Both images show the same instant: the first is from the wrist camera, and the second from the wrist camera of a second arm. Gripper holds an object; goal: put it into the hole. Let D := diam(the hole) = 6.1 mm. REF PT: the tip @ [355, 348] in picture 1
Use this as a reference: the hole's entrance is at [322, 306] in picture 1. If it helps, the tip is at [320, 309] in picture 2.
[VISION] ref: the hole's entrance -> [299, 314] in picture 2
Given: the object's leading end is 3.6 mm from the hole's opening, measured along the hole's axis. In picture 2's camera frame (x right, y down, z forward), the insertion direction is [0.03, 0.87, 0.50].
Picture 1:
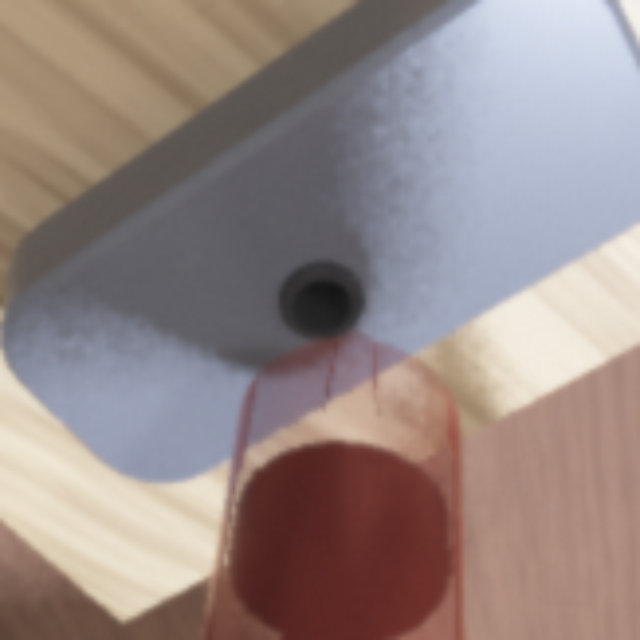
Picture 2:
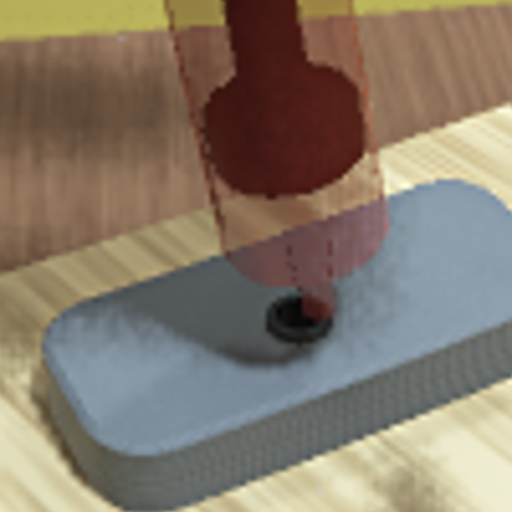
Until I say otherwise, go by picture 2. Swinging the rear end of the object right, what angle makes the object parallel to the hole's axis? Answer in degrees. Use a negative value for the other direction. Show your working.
Tip at [320, 309]
30 mm back along its center line: [283, 124]
If it were straight, that would be at [319, 124]
The difference has a component of 36.3 px left
At about 8.52 px/mm, that's 36.3 / 8.52 = 4.3 mm
Its rear end leans asin(4.3 / 30) = 8° that way, so its tip points right
Final answer: 8
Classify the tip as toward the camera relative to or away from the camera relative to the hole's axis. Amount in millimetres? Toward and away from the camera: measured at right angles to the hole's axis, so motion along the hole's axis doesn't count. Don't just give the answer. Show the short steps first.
Picture 2: tip at [320, 309], hole at [299, 314]
Picture 1: tip at [355, 348], hole at [322, 306]
Let g be the gap along the axis, d the offset away from picture 2's camera, and s the offset to the right in picture 2
s ≈ 2.8 mm
In picture 2 it looks 0.5 mm out along the axis: 0.72 g + 0.69 d - 0.01 s = 0.5
In picture 1 it looks 4.6 mm out along the axis: 0.55 g - 0.83 d + 0.03 s = 4.6
Solving: g = 3.6 mm, d = -3.0 mm
Final answer: Toward, 3.0 mm
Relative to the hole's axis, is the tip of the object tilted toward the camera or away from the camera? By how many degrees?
Toward, 1°
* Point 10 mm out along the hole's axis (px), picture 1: [330, 365]
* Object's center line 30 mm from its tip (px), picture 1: [339, 553]
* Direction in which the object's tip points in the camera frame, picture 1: [0.07, -0.73, 0.68]
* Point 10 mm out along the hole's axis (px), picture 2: [298, 257]
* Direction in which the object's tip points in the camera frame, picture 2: [0.17, 0.86, 0.48]
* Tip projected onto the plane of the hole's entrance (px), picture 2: [320, 329]
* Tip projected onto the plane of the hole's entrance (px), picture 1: [351, 327]
